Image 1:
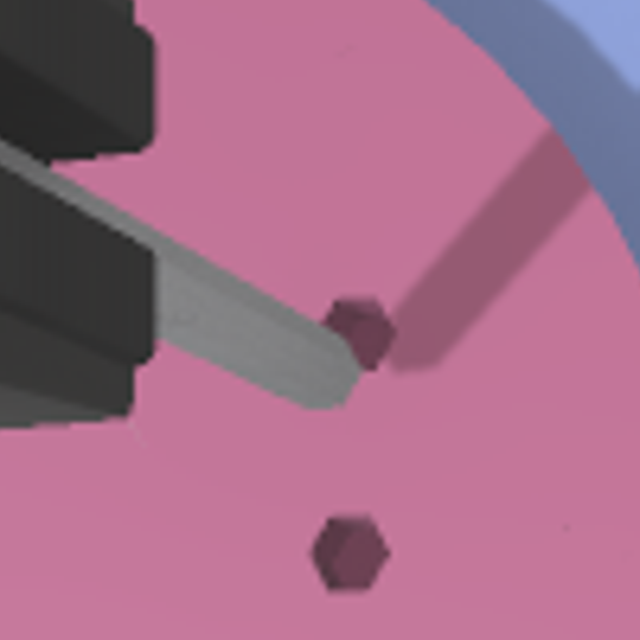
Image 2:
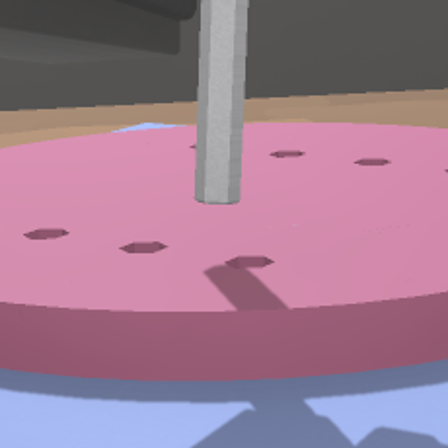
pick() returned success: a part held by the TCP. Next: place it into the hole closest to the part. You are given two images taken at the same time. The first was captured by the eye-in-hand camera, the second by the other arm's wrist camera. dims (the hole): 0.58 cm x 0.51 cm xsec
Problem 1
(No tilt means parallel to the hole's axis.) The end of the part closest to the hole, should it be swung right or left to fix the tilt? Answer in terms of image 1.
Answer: It should be swung left.
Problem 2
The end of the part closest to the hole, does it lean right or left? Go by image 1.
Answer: It leans right.
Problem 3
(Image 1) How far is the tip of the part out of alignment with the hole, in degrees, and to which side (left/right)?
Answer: 8 degrees, right
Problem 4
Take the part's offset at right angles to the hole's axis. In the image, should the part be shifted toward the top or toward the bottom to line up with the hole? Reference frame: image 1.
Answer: Toward the top
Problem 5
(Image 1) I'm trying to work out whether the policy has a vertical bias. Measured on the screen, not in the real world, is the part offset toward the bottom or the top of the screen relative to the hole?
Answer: Bottom
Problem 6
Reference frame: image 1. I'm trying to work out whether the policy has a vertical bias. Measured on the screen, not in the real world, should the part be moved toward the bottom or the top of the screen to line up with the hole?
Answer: Top
